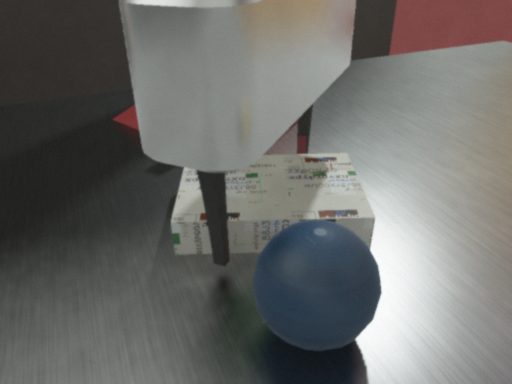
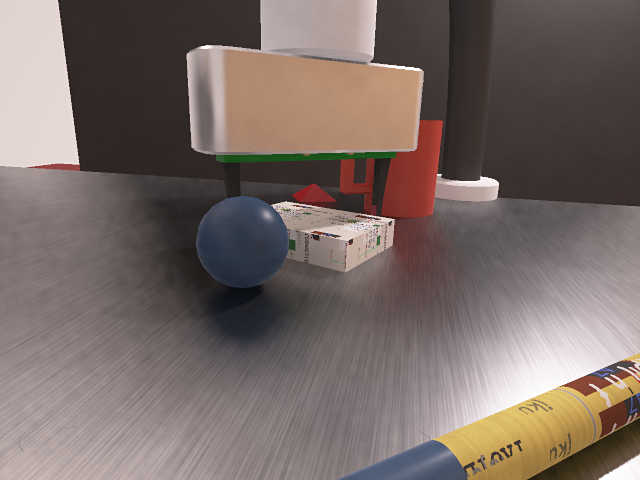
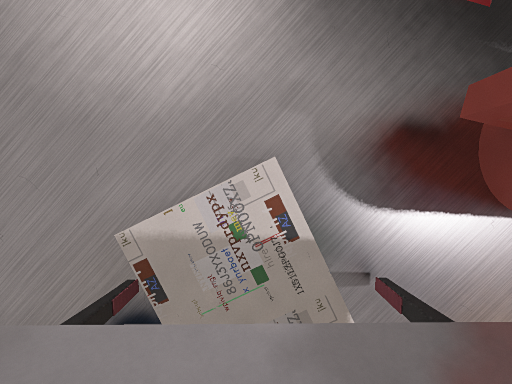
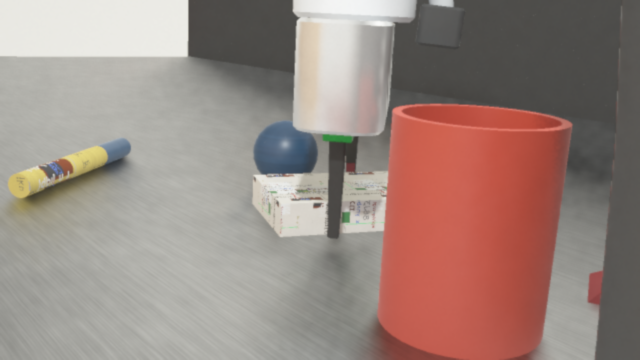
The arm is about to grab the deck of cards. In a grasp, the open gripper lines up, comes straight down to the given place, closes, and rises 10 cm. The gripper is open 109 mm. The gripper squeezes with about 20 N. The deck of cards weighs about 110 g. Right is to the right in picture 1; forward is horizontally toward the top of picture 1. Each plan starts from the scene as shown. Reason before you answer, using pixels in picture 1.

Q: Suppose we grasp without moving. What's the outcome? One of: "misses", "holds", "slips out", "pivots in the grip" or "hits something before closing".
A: Open fingertips: [224, 259] and [300, 161]
Their height above the table: 5 mm
Way in: clear.
The fingers overlap it by 15 mm from their tips.
Width at the pads: 79 mm
Once gripped, the pads press on it about 25° from head-on.
Weight: about 110 g
Center of mass: [269, 198], 2 mm horizontally from the middle of where it's gripped
The pads can hold that.
Answer: holds

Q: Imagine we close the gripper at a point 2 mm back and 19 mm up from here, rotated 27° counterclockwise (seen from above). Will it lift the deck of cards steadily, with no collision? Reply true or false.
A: Open fingertips: [262, 133] and [277, 234]
Their height above the table: 24 mm
Way in: clear.
Between the pads: nothing. They close 5 mm short of it.
Answer: false

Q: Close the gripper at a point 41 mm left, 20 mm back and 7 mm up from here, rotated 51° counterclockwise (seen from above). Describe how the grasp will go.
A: Open fingertips: [161, 168] and [233, 274]
Their height above the table: 12 mm
Way in: clear.
The fingers overlap it by 7 mm from their tips.
They meet a corner or a slope.
That's too steep for friction to hold.
Answer: It slips out as the fingers close.

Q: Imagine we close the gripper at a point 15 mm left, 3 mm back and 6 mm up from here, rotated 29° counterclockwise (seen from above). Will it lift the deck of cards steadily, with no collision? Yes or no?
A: Open fingertips: [236, 153] and [248, 260]
Their height above the table: 11 mm
Way in: clear.
The fingers overlap it by 9 mm from their tips.
Width at the pads: 69 mm
Once gripped, the pads press on it head-on.
Weight: about 110 g
Center of mass: [269, 198], 16 mm horizontally from the middle of where it's gripped
The pads can hold that.
Answer: Yes

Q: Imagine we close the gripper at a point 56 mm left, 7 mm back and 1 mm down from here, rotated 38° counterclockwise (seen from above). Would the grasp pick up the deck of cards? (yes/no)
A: Open fingertips: [163, 167] and [177, 276]
Their height above the table: 4 mm
Way in: clear.
The fingers overlap it by 16 mm from their tips.
They meet a corner or a slope.
That's too steep for friction to hold.
Answer: no
